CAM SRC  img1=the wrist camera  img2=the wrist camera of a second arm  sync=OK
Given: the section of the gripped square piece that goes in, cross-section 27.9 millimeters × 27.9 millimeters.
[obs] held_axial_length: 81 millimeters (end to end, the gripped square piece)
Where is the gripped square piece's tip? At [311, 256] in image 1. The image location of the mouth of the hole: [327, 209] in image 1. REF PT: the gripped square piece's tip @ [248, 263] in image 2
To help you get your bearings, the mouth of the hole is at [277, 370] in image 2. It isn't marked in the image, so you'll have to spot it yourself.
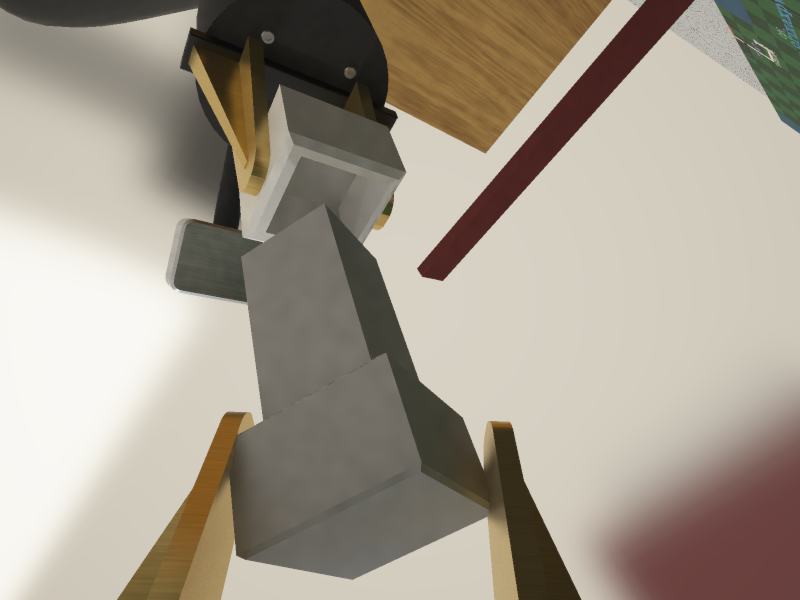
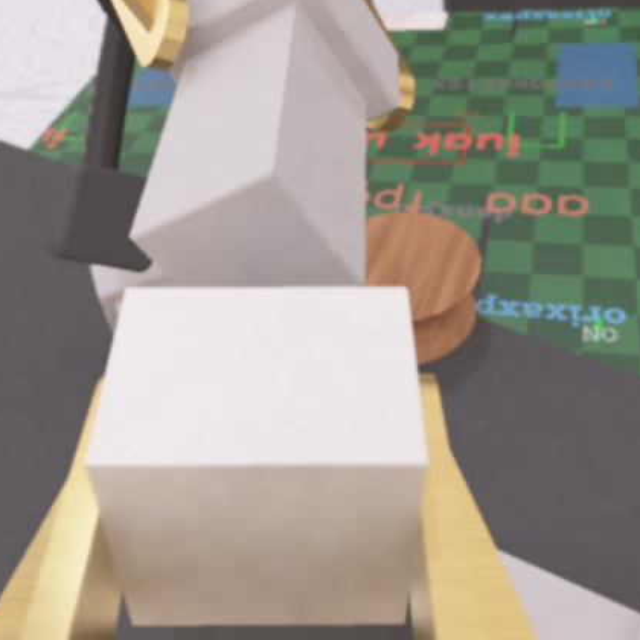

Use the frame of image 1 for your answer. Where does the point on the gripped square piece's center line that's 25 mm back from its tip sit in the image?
[327, 322]
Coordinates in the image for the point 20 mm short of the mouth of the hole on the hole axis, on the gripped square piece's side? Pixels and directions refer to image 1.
[337, 252]
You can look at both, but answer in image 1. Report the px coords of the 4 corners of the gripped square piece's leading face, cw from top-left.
[243, 255], [323, 204], [373, 258], [301, 301]
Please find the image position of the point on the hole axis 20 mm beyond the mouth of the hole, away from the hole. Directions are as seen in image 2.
[281, 276]
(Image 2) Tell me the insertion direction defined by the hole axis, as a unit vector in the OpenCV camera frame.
[0.01, 0.63, -0.78]
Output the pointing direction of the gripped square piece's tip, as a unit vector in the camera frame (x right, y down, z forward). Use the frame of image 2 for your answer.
[-0.04, 0.63, -0.78]
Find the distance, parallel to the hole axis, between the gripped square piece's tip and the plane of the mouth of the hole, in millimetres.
17.1 mm
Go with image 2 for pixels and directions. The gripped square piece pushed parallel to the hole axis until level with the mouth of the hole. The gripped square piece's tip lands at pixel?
[241, 344]
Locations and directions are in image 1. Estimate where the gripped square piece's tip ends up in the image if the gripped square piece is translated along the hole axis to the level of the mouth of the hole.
[304, 219]
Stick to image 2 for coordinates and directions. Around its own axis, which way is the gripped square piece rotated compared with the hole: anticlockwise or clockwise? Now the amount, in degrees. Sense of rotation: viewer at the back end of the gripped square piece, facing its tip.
32° clockwise
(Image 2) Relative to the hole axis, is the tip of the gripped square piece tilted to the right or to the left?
left
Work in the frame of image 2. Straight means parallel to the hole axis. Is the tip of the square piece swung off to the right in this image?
No.
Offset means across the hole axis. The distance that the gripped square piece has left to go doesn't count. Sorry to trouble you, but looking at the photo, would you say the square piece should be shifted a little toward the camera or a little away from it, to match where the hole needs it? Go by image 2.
away
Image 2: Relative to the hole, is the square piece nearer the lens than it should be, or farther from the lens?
Nearer
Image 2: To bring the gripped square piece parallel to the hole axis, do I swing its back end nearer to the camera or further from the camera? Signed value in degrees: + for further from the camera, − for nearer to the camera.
0
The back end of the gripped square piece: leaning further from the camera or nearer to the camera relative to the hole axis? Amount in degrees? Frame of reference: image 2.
0°
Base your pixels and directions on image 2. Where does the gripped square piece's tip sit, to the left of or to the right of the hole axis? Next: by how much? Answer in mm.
5.5 mm left
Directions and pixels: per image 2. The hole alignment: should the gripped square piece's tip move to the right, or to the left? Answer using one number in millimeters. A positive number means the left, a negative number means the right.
-5.5
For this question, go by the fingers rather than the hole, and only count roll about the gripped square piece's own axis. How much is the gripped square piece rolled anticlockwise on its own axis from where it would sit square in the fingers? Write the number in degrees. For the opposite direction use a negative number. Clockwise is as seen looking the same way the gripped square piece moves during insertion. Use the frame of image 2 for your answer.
30
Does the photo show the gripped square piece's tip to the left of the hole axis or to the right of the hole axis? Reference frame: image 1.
left
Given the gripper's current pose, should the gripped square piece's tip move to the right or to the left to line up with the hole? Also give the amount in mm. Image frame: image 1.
7.5 mm right
